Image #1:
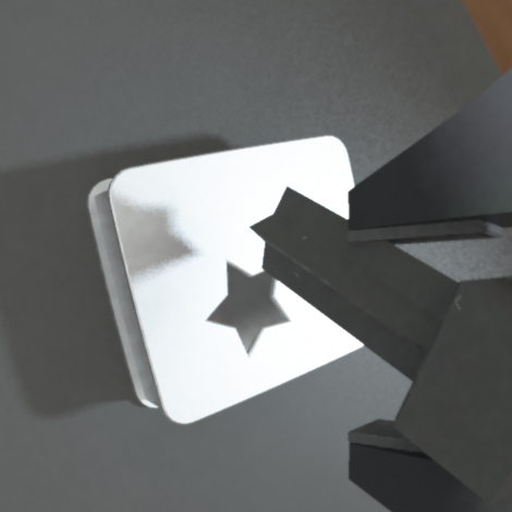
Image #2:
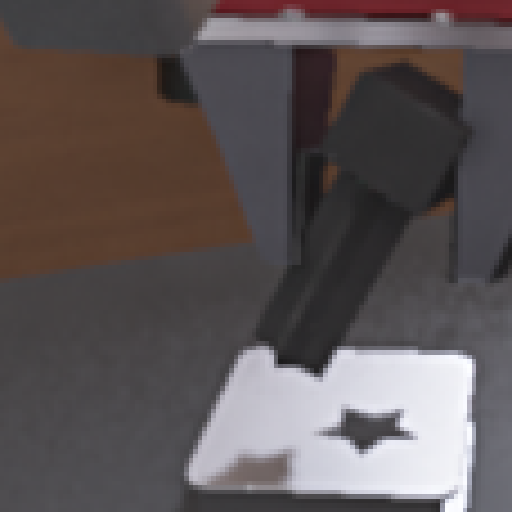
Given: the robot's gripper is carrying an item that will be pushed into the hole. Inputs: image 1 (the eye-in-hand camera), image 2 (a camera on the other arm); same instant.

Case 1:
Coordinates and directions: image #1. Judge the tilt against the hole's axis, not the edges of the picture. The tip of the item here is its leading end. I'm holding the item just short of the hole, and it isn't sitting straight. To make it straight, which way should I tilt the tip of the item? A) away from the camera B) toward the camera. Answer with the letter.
A

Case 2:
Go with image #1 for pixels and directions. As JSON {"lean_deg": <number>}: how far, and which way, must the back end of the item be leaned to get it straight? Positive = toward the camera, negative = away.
{"lean_deg": 8}

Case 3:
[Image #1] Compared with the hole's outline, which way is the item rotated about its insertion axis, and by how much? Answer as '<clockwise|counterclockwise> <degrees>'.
clockwise 15

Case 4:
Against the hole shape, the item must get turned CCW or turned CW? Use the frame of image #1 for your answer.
CCW

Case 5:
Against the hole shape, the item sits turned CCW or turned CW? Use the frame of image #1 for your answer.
CW

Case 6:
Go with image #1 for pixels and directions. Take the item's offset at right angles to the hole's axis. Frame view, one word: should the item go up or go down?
down

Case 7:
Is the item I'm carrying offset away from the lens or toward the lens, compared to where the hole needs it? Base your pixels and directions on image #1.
It's offset toward the lens.

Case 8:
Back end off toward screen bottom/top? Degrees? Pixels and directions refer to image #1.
Toward screen bottom, 26°

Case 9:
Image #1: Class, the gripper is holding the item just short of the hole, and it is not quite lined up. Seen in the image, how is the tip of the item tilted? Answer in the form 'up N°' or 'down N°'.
up 26°
